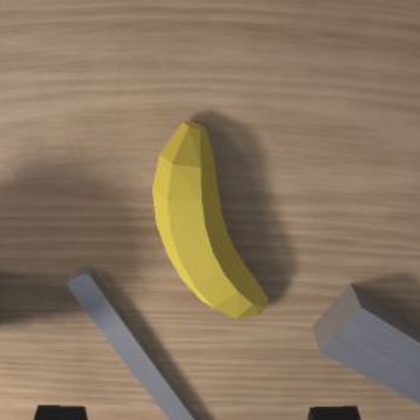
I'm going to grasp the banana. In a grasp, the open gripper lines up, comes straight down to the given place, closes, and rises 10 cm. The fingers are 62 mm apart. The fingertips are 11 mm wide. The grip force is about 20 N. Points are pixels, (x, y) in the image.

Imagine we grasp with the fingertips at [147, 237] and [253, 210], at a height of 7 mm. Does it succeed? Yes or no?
Yes
